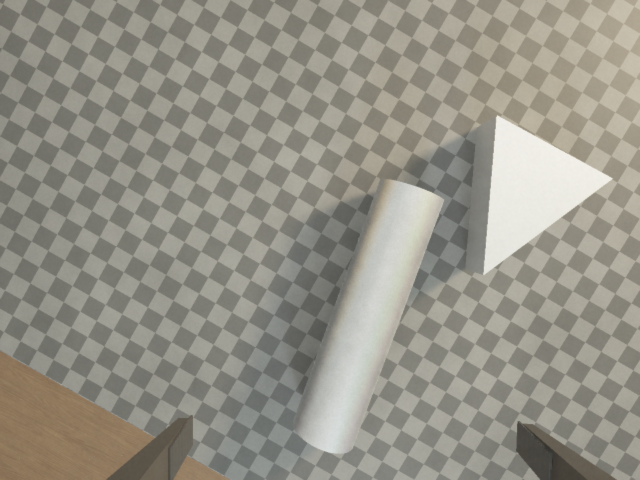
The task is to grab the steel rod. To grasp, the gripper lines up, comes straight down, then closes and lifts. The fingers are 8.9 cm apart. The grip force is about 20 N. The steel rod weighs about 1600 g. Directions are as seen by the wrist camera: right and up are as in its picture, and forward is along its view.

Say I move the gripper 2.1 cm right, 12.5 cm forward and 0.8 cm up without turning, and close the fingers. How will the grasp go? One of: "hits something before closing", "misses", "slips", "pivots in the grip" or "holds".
slips
